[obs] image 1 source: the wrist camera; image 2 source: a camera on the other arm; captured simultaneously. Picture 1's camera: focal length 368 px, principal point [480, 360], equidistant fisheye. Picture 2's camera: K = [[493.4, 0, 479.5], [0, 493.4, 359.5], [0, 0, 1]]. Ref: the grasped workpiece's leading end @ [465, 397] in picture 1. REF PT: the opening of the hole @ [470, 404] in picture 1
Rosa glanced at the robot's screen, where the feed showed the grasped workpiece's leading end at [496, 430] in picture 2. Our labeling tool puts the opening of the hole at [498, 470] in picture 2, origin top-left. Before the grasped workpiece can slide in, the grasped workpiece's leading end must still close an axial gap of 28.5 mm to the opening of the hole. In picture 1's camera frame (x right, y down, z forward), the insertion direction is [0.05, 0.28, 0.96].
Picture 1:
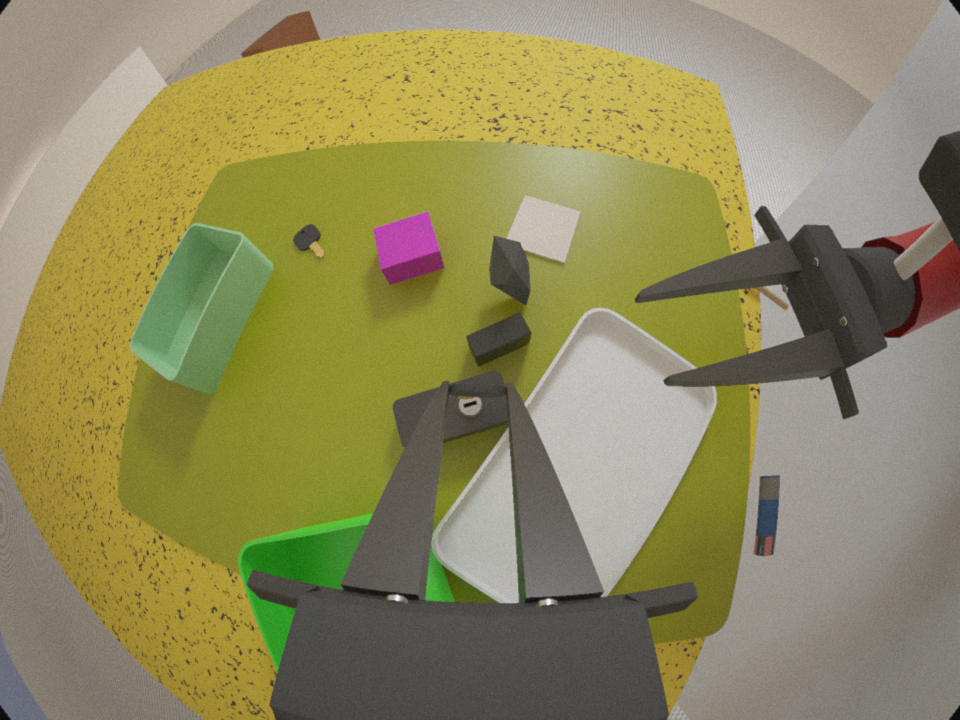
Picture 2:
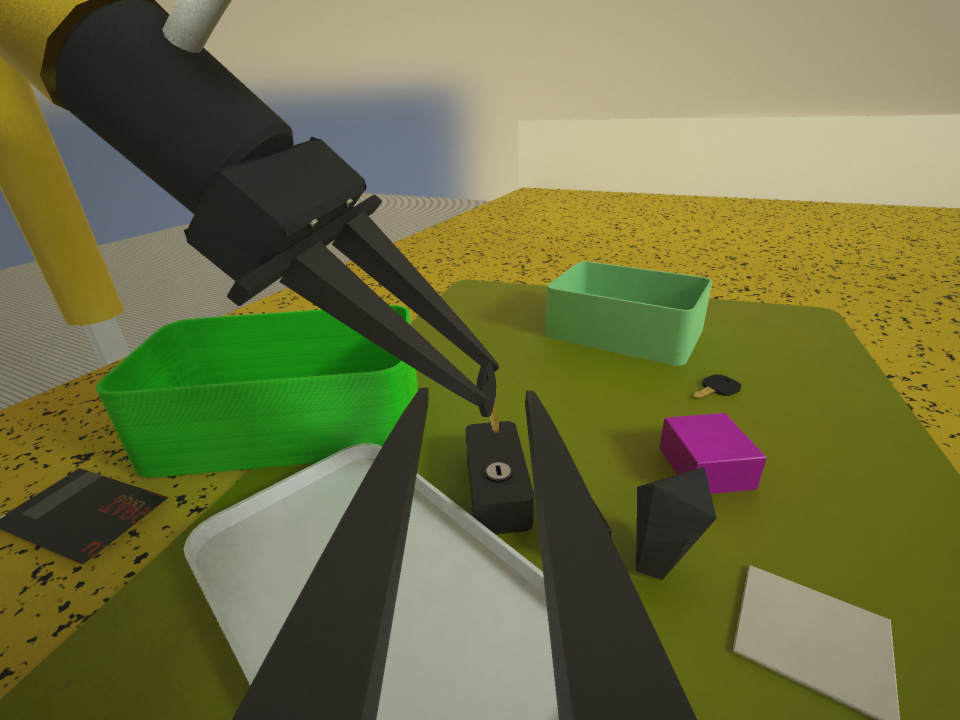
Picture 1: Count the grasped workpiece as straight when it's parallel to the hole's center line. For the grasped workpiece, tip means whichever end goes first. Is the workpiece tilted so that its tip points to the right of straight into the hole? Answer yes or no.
no

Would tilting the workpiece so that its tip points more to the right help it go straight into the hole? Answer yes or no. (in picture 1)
yes

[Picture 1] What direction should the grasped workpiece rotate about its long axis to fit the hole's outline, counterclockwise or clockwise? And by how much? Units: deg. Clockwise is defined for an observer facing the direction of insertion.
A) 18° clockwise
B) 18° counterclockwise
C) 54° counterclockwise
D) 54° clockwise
B

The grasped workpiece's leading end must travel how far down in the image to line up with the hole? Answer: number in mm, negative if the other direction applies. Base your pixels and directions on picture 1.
-1

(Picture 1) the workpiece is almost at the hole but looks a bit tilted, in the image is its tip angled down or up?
its tip is angled up.

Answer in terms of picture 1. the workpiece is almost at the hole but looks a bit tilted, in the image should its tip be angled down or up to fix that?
its tip should be angled down.

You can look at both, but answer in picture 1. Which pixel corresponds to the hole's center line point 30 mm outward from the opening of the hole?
[466, 395]

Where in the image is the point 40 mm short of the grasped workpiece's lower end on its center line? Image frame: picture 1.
[479, 389]

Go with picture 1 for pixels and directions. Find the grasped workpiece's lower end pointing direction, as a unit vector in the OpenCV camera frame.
[-0.20, 0.19, 0.96]

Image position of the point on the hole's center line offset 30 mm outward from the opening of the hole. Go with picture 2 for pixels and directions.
[497, 429]

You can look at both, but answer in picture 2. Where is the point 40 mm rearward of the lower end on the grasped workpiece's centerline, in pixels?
[485, 380]

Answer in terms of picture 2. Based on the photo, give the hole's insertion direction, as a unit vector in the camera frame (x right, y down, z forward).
[0.04, 0.88, 0.48]

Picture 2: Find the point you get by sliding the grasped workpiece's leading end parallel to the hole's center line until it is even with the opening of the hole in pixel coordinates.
[497, 469]

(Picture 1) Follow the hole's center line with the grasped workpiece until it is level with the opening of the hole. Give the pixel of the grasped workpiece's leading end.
[469, 405]
